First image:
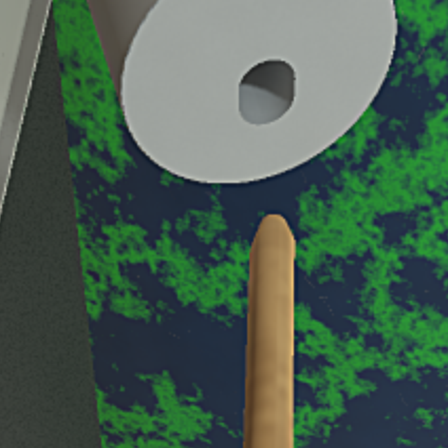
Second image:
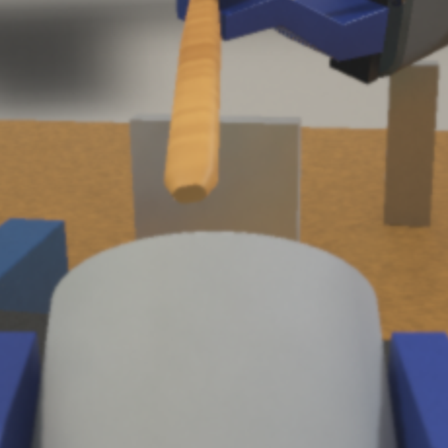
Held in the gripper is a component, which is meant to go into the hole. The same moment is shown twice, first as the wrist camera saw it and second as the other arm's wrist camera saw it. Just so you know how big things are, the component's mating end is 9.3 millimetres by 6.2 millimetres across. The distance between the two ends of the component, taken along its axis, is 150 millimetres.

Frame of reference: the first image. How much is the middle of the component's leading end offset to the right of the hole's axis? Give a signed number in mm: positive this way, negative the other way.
-6.8
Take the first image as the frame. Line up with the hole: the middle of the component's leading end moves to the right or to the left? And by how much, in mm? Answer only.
right, 6.8 mm
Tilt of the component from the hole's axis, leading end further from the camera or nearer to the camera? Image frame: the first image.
further
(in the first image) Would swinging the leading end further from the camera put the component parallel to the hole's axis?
no
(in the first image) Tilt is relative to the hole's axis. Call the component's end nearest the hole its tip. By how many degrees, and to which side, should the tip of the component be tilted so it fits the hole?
17.2° to the left
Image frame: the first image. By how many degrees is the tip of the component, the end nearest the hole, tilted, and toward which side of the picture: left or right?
17.2° to the right
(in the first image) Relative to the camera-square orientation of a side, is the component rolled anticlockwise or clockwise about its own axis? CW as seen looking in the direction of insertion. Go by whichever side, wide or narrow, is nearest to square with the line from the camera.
clockwise
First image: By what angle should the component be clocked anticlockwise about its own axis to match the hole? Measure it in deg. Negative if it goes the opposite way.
+12.6
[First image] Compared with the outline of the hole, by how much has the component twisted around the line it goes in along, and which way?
Clockwise, 12.6°.
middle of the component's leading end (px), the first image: (272, 226)
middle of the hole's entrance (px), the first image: (266, 93)
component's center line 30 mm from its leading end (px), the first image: (268, 395)
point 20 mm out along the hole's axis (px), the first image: (303, 186)
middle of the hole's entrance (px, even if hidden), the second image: (190, 313)
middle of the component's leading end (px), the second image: (189, 194)
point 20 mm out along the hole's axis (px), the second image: (192, 196)
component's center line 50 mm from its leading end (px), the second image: (199, 56)
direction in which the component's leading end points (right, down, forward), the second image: [-0.02, 0.58, -0.81]
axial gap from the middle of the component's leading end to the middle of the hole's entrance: 25.3 mm
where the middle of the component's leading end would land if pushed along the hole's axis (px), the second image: (186, 333)
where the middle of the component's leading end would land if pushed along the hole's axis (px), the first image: (227, 106)
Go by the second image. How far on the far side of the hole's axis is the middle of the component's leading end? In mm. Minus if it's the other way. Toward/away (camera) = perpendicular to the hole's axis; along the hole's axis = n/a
+6.9
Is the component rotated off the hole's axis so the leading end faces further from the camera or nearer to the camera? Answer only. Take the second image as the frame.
nearer
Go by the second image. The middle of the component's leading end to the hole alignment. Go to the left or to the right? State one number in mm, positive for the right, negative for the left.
+0.5
